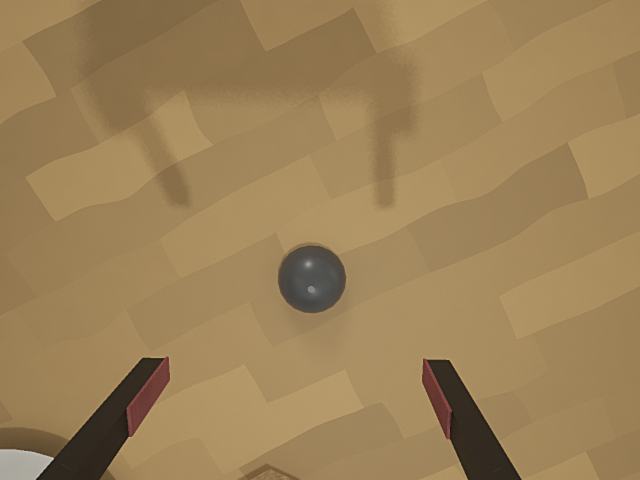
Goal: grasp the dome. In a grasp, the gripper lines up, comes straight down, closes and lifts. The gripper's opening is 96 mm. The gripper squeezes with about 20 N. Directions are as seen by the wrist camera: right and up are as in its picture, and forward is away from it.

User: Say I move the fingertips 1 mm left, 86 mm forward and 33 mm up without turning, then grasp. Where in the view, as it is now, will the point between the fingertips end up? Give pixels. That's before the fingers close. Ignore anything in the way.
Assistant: [301, 267]

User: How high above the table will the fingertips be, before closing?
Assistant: 19 mm

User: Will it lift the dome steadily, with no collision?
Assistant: No

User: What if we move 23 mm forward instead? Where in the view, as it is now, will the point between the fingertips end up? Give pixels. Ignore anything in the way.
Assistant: [298, 353]

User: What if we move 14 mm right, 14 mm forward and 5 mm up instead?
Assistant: [332, 347]

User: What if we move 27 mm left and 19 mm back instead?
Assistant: [213, 385]

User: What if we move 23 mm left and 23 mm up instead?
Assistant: [234, 309]
